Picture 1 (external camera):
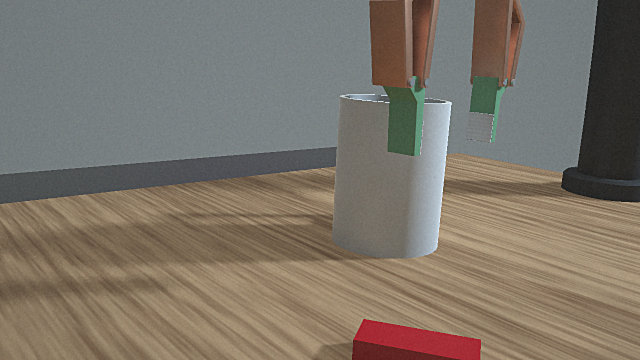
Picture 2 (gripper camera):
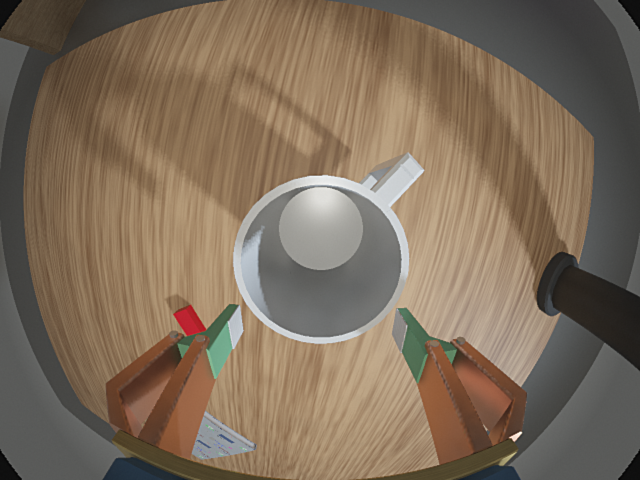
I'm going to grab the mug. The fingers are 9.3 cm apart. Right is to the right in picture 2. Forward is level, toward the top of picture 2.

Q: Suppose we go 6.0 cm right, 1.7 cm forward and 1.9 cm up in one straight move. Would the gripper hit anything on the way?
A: Yes
